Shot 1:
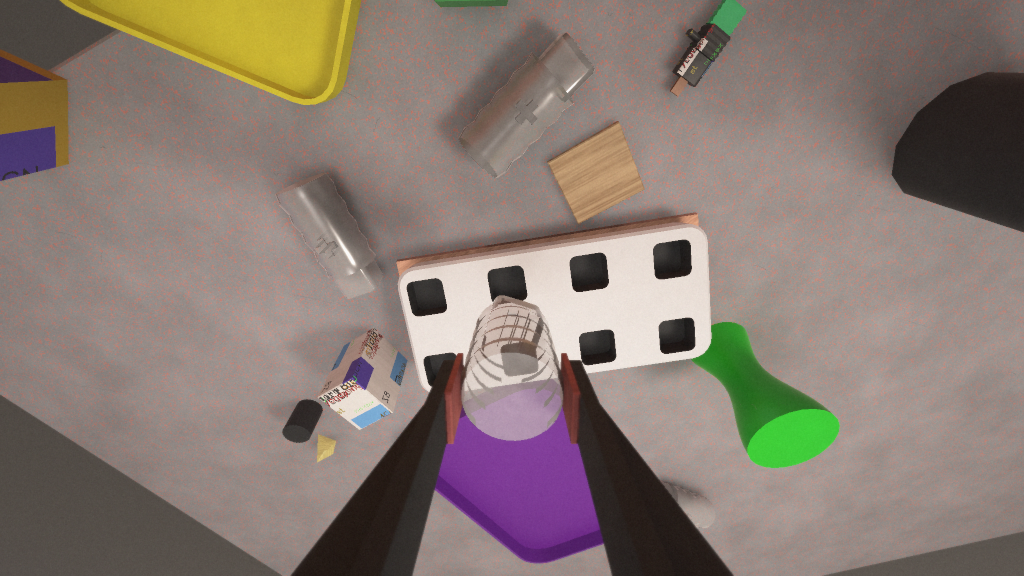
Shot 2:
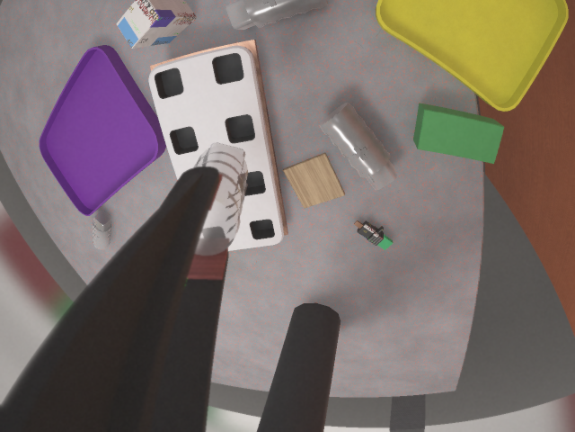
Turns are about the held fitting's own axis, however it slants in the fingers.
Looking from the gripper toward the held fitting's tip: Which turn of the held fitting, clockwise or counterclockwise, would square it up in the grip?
counterclockwise
